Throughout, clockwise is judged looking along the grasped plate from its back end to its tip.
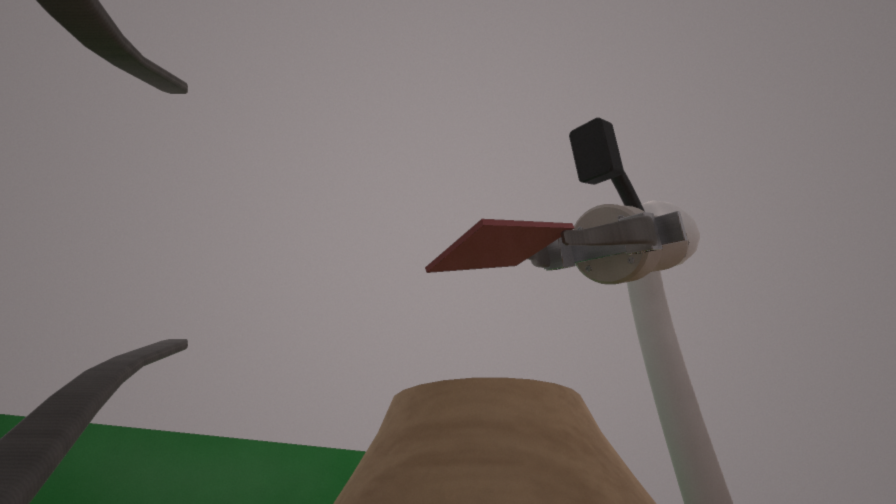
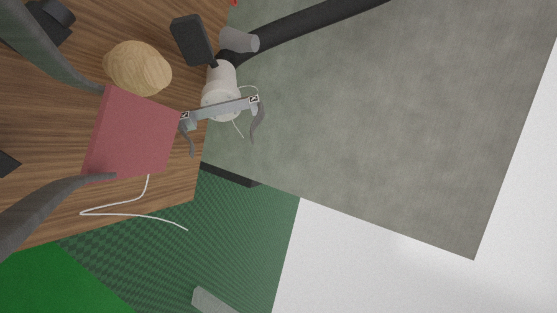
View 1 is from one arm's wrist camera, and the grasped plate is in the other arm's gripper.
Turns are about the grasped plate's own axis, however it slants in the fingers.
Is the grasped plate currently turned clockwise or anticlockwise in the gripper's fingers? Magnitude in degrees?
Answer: clockwise, 16°

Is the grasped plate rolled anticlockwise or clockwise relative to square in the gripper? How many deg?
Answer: clockwise, 16°

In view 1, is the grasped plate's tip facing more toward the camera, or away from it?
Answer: toward
